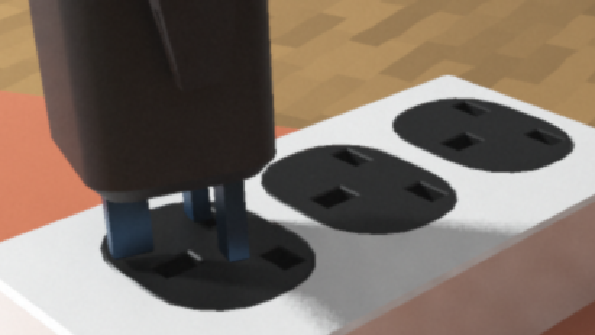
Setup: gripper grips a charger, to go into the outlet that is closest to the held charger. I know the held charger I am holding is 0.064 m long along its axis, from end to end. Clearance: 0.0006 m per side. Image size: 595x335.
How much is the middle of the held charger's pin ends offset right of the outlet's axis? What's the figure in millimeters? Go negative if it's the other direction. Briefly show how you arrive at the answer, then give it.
Leading end at [169, 245], outlet at [207, 251]
Gap along the axis ≈ 1.7 mm
Pushed straight in, it lands at [169, 253]
Its miss has a component of 38.0 px left
Scale that way ≈ 5.11 px/mm
Offset = 38.0 / 5.11 = 7.4 mm
Final answer: -7.4
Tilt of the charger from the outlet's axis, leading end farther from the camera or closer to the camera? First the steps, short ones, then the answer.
If it were straight, the charger would be seen about 60° from end-on
It's seen about 67° from end-on
Its upper end leans 67 - 60 = 7° farther from the camera, so its leading end points closer to the camera
Final answer: closer
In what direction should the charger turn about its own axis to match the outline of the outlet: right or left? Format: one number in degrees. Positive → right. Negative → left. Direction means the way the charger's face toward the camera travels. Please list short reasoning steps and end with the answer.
Across its leading end, its midline runs from [112, 257] to [225, 233]
Matched to the outlet, that would run from [121, 264] to [214, 227]
So it's rolled about 22° left
Final answer: 22
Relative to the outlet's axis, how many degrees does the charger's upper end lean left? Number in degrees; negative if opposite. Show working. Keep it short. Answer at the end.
Leading end at [169, 245]
30 mm back along its center line: [151, 90]
If it were straight, that would be at [165, 96]
The difference has a component of 13.5 px left
At about 5.62 px/mm, that's 13.5 / 5.62 = 2.4 mm
Its upper end leans asin(2.4 / 30) = 5° that way, so its leading end points right
Final answer: 5
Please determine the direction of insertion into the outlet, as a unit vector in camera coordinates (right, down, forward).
[-0.01, 0.78, 0.62]
